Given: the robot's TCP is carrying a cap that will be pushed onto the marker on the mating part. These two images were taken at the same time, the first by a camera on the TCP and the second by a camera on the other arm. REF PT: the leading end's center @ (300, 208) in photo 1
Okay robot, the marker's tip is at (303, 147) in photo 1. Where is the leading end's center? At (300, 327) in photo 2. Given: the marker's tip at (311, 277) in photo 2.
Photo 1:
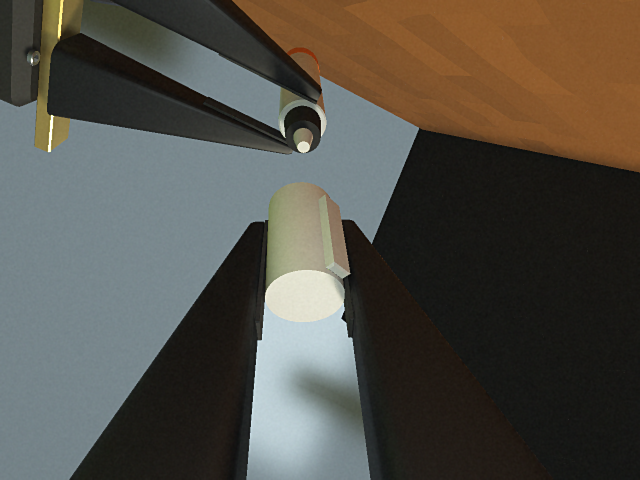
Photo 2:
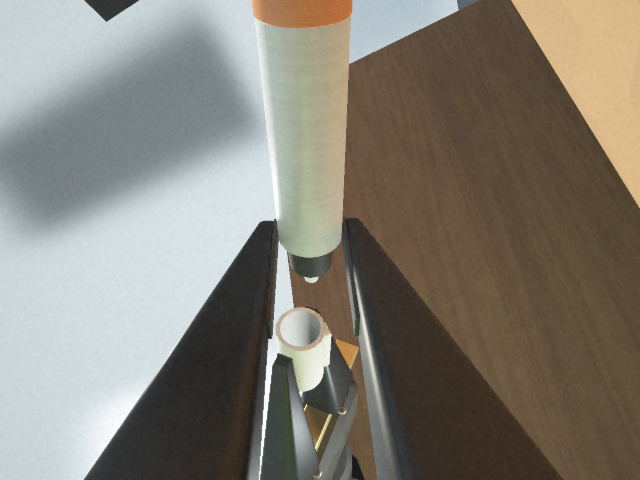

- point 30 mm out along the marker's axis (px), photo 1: (305, 197)
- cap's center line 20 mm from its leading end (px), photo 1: (303, 256)
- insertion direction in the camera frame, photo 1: [-0.04, -0.65, 0.76]
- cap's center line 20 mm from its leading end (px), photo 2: (301, 354)
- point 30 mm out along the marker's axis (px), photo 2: (313, 330)
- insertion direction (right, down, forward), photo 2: [-0.01, -0.71, -0.71]
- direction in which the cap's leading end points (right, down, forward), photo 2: [0.01, -0.69, -0.73]
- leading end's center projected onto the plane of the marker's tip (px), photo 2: (296, 276)
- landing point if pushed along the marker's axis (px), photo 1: (299, 159)
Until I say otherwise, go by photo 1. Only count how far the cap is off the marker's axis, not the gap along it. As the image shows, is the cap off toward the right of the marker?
No
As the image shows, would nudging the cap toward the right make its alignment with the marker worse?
No
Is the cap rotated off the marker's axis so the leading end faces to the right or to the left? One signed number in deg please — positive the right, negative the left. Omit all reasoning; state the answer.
-1
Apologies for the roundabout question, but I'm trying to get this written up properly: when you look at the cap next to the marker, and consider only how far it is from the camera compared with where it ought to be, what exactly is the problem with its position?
It's too far from the camera
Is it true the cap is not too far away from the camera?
No
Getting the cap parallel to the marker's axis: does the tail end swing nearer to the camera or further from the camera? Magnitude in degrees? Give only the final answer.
2° nearer
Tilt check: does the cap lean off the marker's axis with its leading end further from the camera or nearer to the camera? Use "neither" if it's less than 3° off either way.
neither
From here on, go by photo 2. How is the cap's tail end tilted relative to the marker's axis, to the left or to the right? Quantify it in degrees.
1° left
